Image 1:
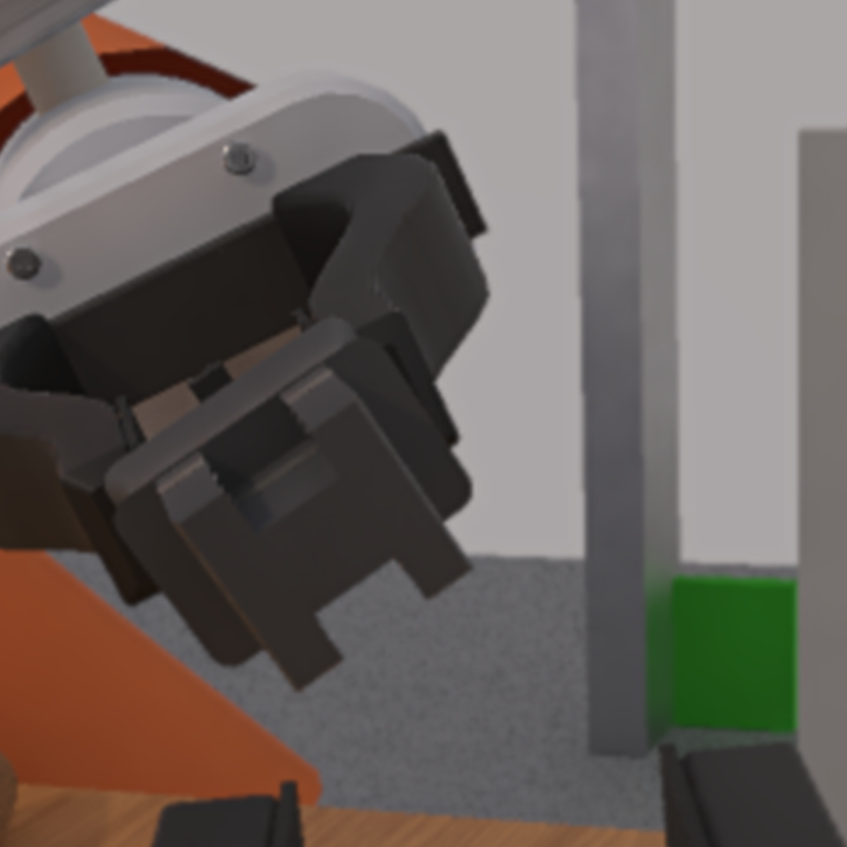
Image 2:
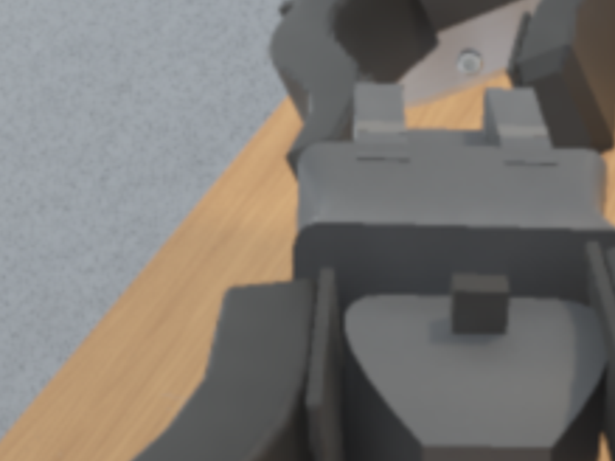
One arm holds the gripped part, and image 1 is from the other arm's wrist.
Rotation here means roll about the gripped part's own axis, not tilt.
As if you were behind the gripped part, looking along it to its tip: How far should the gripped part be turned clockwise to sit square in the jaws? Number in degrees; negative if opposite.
-8
